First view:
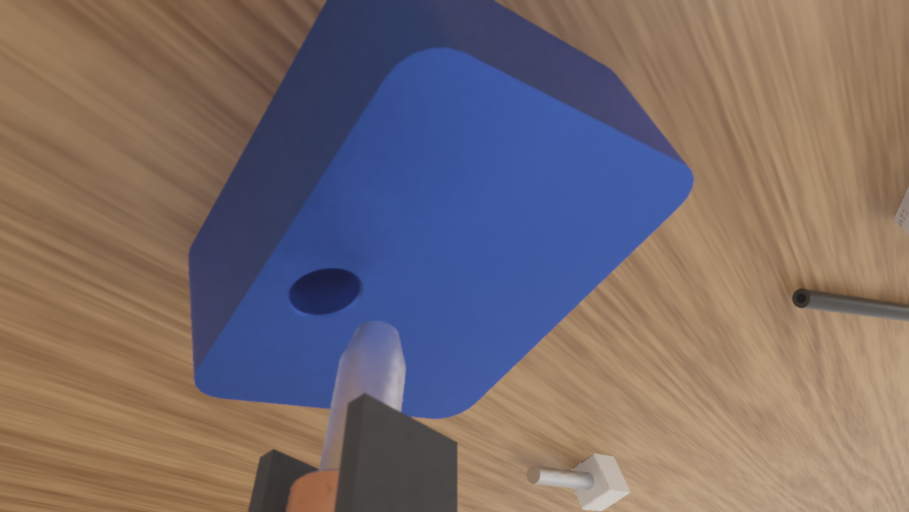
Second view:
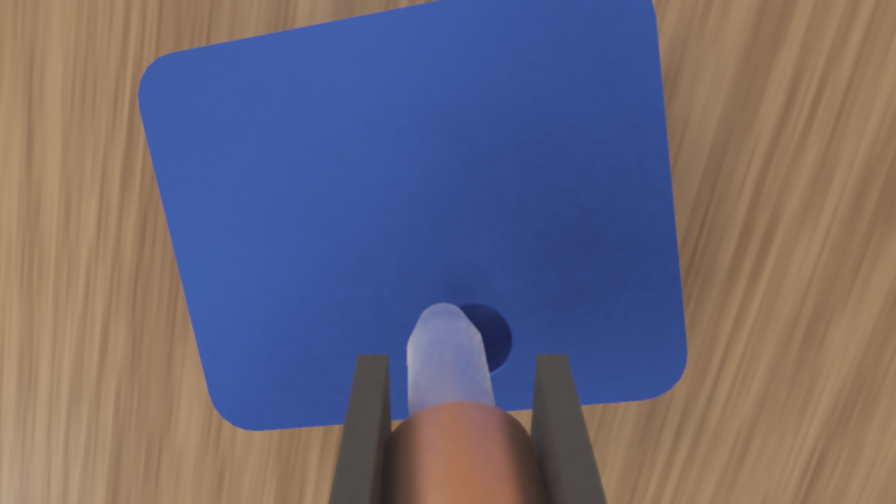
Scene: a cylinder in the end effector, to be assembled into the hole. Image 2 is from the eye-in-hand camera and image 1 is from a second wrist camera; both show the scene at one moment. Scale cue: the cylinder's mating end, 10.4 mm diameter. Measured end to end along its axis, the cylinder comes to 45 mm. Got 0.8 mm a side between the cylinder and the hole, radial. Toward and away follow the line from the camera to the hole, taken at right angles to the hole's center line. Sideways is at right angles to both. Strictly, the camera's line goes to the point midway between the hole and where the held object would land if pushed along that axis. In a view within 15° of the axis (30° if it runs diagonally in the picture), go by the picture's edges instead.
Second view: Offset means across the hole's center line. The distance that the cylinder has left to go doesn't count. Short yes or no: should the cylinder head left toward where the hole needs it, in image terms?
No

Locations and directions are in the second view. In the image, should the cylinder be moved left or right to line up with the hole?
Right

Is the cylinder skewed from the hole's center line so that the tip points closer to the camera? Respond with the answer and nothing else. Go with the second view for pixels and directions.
Yes

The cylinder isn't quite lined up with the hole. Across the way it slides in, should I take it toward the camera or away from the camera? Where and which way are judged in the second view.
away

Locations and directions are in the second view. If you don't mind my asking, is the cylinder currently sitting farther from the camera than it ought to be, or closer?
closer

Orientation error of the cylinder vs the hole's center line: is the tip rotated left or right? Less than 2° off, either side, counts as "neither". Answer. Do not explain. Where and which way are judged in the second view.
Left

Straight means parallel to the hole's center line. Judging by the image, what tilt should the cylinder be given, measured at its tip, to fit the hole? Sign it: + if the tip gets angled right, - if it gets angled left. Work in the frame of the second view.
17°
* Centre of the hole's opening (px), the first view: [325, 294]
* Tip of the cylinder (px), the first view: [377, 333]
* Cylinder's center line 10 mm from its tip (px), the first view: [369, 387]
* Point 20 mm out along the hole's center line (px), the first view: [347, 395]
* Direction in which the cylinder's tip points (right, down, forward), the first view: [0.05, -0.73, 0.68]
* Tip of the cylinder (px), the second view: [442, 323]
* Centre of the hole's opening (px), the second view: [474, 341]
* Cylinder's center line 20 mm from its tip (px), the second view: [452, 416]
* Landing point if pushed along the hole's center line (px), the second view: [451, 304]
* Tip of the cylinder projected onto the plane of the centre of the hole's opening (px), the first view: [366, 291]
